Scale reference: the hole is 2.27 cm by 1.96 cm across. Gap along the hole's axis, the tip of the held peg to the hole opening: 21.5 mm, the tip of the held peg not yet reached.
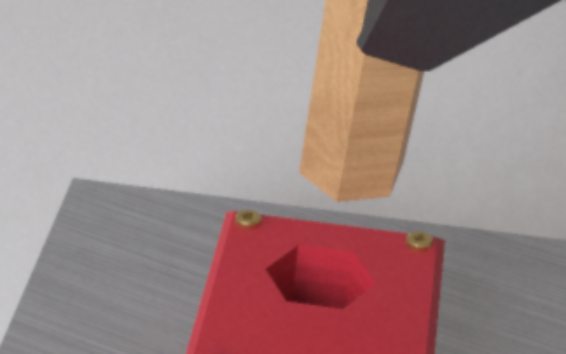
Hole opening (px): (320, 276)
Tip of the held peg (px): (350, 172)
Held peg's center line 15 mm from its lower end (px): (362, 110)
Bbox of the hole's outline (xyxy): [267, 245, 373, 308]
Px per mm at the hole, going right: 4.9
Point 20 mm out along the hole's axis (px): (331, 193)
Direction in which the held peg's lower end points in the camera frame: [-0.01, 0.59, 0.81]
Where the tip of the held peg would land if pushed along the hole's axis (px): (337, 261)

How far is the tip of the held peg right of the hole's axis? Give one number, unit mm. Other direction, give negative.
3.1

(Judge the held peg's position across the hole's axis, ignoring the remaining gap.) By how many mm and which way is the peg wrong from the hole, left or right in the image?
3.1 mm right

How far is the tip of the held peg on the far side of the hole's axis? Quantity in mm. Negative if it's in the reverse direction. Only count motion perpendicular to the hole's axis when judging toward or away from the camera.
5.7

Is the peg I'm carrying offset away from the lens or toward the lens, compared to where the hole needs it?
It's offset away from the lens.

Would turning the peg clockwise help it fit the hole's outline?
Yes.

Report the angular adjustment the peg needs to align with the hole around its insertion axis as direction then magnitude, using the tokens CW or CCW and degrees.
CW 21

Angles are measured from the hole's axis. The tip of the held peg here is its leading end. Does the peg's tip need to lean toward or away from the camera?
It needs to lean toward the camera.

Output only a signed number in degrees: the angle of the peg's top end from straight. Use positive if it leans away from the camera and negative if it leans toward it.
-8
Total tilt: 9°
